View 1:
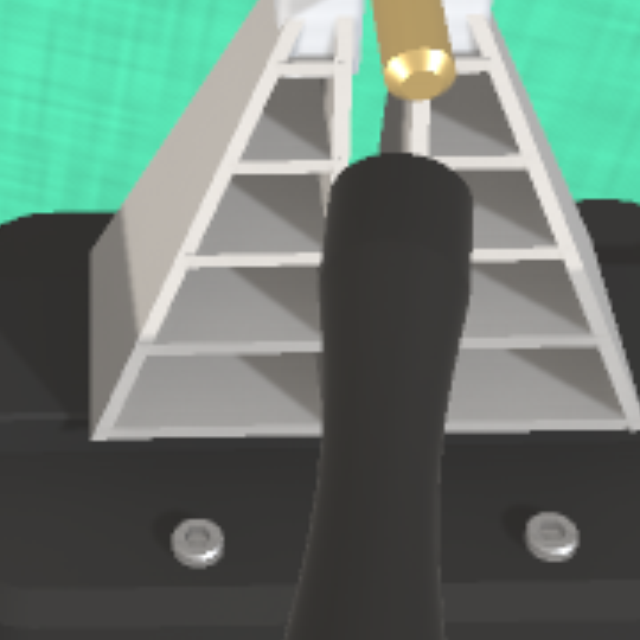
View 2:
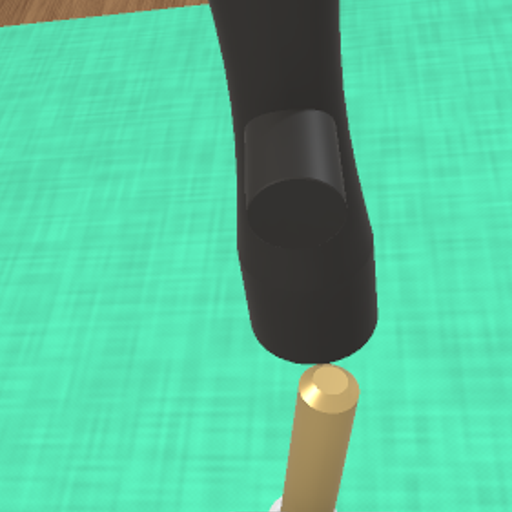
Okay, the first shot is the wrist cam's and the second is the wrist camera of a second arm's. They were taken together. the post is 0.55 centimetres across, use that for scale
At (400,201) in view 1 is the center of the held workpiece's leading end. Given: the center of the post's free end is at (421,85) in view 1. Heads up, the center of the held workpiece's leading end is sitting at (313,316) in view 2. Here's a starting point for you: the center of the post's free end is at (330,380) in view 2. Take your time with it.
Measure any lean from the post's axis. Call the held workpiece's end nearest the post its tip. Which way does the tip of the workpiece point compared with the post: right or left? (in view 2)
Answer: Right
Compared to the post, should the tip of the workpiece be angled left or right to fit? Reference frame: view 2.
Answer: Left.
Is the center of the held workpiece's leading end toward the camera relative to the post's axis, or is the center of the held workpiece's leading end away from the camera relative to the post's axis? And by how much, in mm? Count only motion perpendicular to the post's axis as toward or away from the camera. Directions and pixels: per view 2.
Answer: 2.1 mm toward
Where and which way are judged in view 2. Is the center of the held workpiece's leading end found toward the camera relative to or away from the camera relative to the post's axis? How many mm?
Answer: 2.1 mm toward
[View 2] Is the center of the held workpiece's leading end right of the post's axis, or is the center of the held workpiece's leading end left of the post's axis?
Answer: left
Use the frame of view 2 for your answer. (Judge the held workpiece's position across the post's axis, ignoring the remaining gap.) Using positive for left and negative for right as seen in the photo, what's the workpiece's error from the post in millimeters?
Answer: +2.3 mm
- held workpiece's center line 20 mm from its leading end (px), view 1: (383,418)
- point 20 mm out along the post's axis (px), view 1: (458,284)
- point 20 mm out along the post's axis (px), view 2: (358,224)
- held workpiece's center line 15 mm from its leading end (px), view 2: (297,183)
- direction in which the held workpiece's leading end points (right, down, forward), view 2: [0.18, 0.76, 0.62]
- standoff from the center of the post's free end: 10.7 mm
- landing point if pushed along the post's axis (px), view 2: (302,393)
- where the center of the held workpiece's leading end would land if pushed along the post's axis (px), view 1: (384,99)
